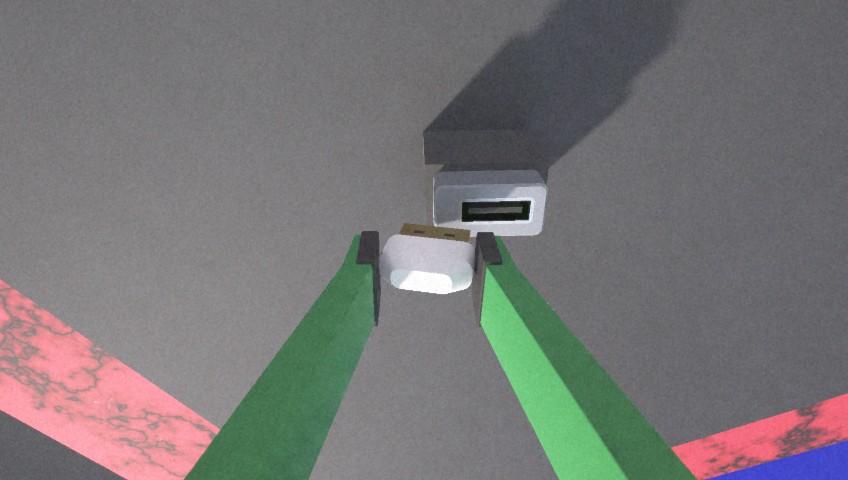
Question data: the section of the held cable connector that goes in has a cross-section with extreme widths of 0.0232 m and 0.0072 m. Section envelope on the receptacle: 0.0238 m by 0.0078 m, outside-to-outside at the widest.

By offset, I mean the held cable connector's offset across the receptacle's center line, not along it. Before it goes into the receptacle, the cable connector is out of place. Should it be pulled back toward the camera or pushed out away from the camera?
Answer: Pulled back

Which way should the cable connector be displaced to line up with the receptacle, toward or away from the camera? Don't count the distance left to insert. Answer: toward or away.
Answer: toward

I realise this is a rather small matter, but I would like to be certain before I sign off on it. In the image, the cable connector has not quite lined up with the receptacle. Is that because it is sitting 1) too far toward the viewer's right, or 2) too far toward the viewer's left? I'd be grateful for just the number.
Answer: 2

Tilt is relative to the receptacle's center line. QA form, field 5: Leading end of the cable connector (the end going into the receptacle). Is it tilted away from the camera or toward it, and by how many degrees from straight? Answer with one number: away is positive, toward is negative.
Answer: 4°

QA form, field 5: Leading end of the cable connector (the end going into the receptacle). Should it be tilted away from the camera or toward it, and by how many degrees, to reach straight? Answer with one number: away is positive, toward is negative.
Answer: -4°

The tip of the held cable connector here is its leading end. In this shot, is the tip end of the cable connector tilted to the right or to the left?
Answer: It's tilted to the right.

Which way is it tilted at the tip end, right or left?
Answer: right

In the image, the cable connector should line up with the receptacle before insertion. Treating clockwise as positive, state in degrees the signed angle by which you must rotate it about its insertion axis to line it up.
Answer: -2°

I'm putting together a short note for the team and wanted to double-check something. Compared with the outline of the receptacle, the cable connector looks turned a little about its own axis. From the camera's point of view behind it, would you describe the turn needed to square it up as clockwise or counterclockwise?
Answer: Counterclockwise
